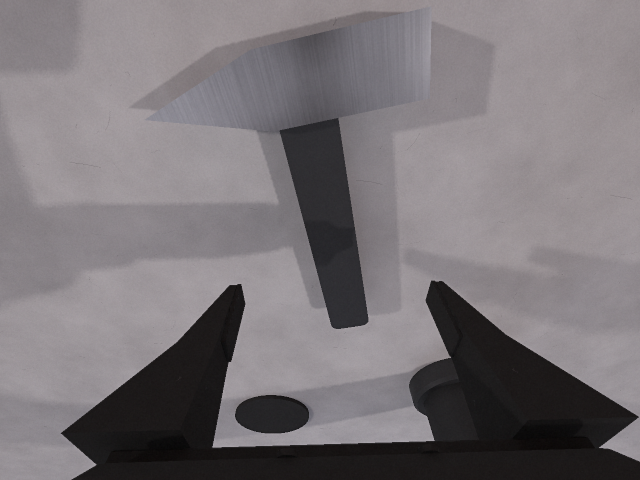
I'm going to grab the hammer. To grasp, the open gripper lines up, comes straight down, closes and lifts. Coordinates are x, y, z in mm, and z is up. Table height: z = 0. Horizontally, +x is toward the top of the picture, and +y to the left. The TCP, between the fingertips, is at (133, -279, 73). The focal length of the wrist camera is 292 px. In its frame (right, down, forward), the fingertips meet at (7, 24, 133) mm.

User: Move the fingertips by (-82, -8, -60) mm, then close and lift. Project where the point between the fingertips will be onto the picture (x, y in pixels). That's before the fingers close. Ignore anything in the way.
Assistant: (337, 312)

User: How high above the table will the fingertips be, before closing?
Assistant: 13 mm

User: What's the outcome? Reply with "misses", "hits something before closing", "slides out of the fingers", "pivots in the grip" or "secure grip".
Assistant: pivots in the grip

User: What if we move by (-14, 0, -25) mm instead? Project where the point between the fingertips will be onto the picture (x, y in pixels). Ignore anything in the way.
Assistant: (332, 278)

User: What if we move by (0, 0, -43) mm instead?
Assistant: (330, 238)

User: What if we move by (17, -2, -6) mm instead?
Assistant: (340, 253)

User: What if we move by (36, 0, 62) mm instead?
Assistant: (363, 381)

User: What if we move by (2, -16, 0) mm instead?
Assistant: (372, 288)

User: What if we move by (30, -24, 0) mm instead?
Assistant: (398, 236)

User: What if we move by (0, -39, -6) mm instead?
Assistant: (418, 281)

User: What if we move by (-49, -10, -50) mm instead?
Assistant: (343, 290)
